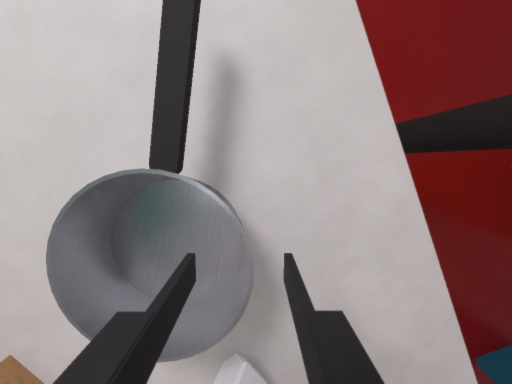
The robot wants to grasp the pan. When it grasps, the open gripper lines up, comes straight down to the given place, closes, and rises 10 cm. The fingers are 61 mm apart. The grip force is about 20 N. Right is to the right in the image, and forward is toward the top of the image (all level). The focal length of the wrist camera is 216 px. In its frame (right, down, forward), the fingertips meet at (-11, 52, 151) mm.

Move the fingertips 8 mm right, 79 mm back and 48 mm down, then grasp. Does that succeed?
No.
